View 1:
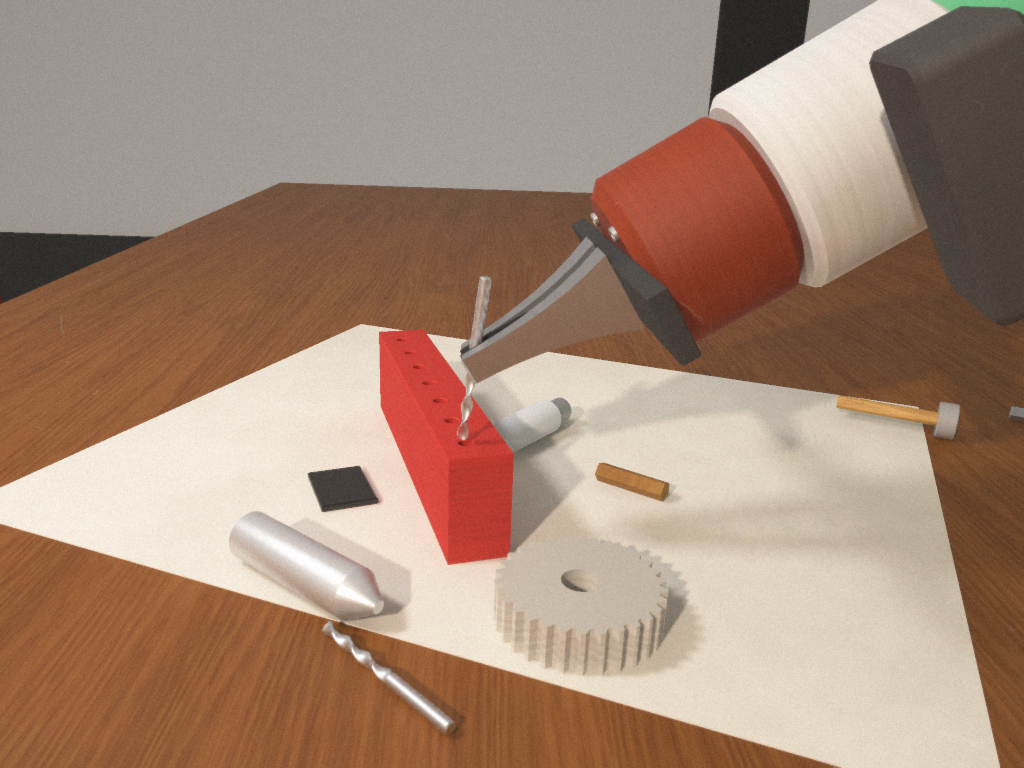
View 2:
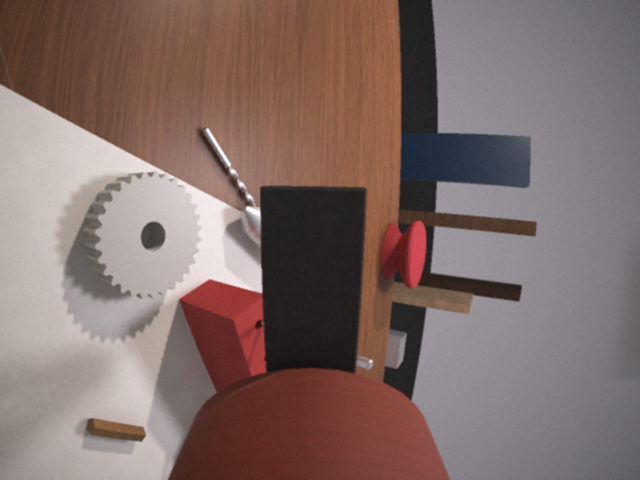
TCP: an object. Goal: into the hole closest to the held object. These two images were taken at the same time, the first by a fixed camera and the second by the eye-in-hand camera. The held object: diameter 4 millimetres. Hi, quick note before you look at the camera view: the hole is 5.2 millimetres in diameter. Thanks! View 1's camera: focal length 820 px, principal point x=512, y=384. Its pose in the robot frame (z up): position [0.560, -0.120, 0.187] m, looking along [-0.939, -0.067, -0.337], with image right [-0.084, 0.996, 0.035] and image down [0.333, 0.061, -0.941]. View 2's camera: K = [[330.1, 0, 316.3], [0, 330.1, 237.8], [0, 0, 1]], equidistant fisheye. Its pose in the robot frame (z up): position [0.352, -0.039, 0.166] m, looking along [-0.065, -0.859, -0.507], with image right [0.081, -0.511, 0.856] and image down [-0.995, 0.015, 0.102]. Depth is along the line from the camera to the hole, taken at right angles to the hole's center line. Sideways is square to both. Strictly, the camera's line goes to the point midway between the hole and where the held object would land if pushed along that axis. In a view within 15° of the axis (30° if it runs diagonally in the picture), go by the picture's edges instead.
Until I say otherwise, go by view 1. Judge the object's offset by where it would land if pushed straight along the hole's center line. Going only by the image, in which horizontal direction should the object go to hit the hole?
Rightward

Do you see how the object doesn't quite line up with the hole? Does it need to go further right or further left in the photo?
It needs to go further right.

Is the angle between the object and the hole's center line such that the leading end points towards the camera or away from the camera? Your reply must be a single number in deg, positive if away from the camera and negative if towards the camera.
0

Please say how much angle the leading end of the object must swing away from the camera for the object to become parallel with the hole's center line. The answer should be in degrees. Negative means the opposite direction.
0

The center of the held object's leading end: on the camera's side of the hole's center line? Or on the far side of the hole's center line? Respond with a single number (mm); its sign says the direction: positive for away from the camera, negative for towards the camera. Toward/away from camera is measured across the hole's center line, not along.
-1

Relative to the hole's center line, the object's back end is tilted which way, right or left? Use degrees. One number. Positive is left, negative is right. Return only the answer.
-7

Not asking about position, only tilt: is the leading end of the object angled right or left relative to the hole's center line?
Left
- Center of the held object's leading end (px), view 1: x=461, y=438
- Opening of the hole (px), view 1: x=466, y=442
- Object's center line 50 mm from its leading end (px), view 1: x=482, y=299
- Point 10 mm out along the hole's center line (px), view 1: x=466, y=416
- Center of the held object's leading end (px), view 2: x=264, y=324
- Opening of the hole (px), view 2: x=258, y=325
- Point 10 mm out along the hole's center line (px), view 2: x=275, y=331
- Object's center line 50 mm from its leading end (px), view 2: x=354, y=359
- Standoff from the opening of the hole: 2 mm
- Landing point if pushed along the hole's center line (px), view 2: x=260, y=323
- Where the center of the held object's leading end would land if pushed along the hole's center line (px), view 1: x=461, y=443
